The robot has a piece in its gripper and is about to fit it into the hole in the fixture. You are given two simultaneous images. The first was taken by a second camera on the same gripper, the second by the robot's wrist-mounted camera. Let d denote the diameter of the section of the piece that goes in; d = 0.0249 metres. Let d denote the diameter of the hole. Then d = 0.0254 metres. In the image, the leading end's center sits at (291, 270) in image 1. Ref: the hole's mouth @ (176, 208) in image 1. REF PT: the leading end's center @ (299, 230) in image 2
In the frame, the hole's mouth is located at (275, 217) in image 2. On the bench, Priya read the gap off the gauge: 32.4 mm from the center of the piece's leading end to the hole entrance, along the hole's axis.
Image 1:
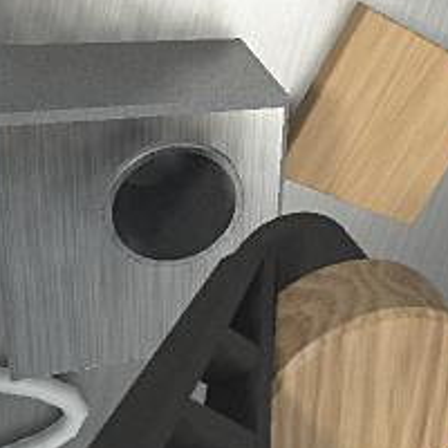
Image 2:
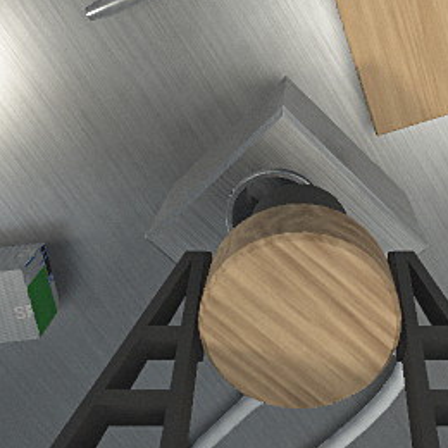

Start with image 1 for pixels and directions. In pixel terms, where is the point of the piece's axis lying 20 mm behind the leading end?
(333, 346)
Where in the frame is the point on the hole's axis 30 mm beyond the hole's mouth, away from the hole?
(208, 295)
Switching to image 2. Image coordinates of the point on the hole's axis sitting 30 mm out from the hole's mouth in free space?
(270, 274)
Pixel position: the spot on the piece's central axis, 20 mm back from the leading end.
(299, 278)
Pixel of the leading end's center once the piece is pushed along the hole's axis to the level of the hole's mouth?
(299, 176)
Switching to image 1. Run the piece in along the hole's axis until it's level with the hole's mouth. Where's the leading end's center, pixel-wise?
(243, 183)
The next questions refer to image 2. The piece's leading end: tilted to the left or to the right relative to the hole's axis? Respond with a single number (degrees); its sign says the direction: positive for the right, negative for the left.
0
